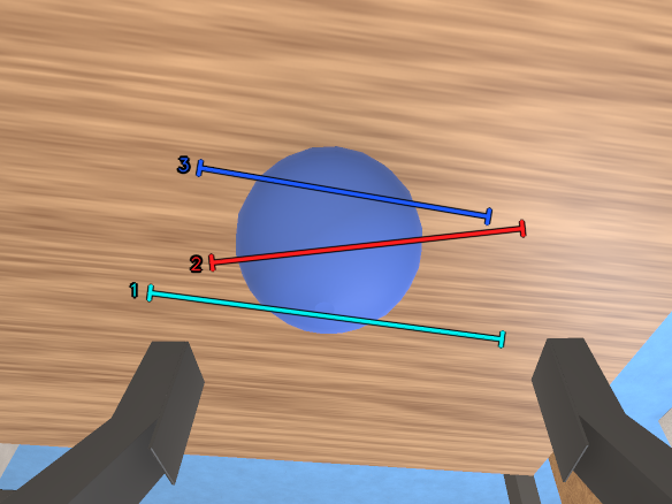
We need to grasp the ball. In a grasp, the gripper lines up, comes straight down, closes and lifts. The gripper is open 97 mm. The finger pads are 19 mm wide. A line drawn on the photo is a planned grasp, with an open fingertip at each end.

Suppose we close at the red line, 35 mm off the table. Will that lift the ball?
Yes
